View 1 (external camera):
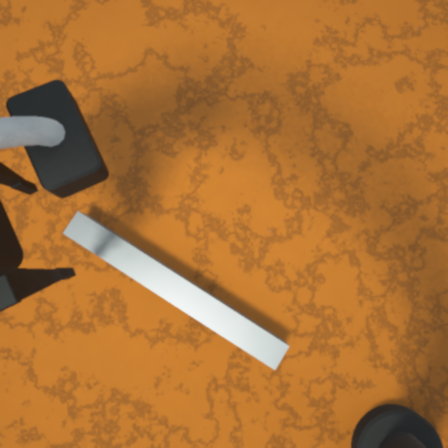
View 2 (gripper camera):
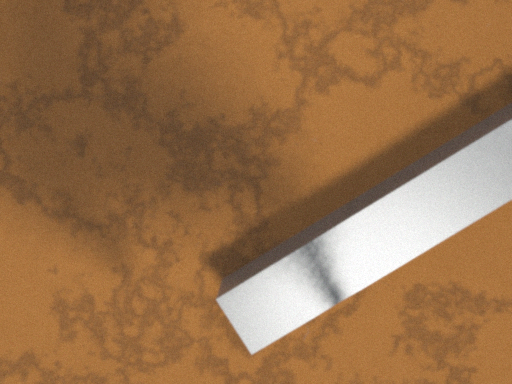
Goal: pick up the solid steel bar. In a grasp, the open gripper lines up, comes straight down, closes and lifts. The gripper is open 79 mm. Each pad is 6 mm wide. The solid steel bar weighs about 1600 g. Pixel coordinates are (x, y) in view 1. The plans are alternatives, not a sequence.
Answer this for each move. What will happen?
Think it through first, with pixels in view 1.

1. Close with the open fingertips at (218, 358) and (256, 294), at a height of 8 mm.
Way in: clear.
The fingers overlap it by 21 mm from their tips.
Width at the pads: 27 mm
Once gripped, the pads press on it head-on.
Weight: about 1600 g
Center of mass: (176, 288), 78 mm horizontally from the middle of where it's gripped
That's more twist than the pads can resist.
Answer: It swings in the fingers, since they grip too far from its center of mass.

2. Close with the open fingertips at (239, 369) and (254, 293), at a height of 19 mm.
Way in: clear.
The fingers overlap it by 10 mm from their tips.
Width at the pads: 32 mm
Once gripped, the pads press on it about 20° from head-on.
Weight: about 1600 g
Center of mass: (176, 288), 88 mm horizontally from the middle of where it's gripped
That's more twist than the pads can resist.
Answer: It swings in the fingers, since they grip too far from its center of mass.
